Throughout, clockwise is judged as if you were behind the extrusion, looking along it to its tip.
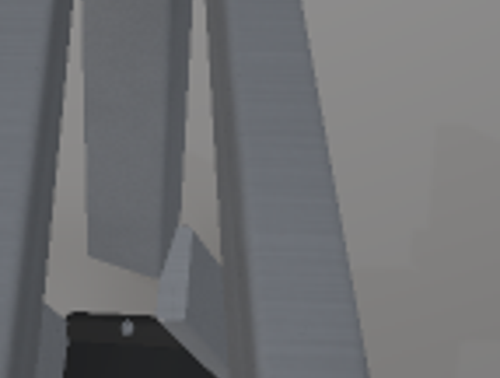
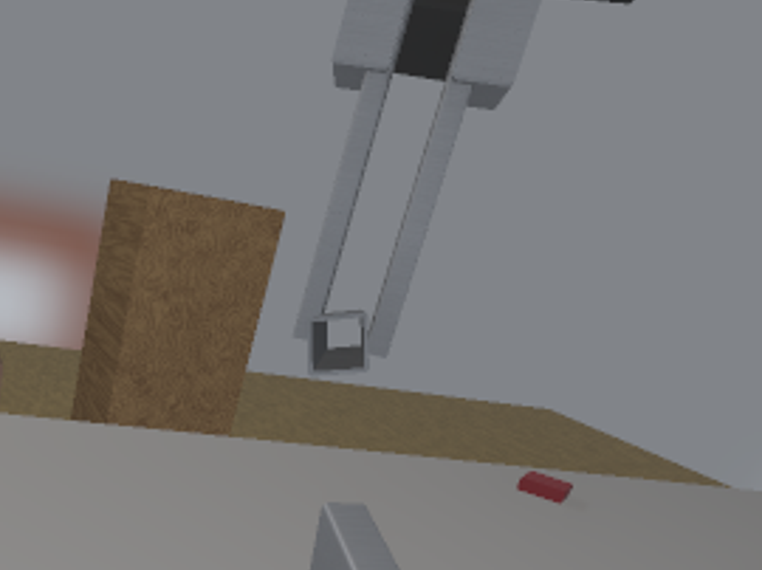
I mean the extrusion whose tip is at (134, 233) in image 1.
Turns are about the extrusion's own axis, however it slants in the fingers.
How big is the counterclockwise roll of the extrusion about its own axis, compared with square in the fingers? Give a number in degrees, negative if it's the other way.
-18

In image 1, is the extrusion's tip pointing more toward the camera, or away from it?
away

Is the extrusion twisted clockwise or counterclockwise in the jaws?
clockwise
